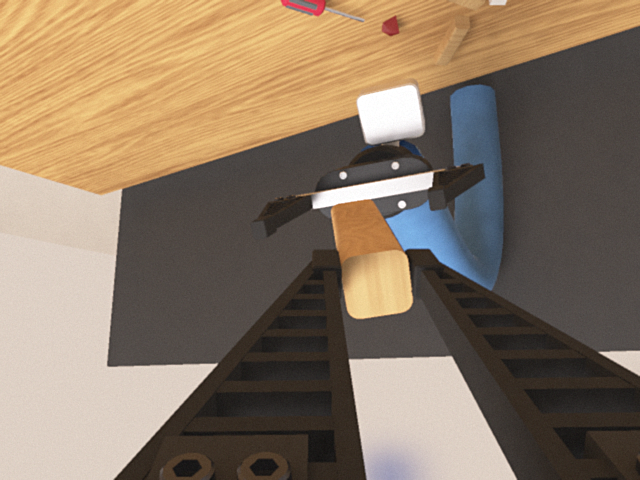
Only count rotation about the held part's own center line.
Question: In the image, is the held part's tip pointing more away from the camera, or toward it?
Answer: away
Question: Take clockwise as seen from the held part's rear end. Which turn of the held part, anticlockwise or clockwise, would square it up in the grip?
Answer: clockwise
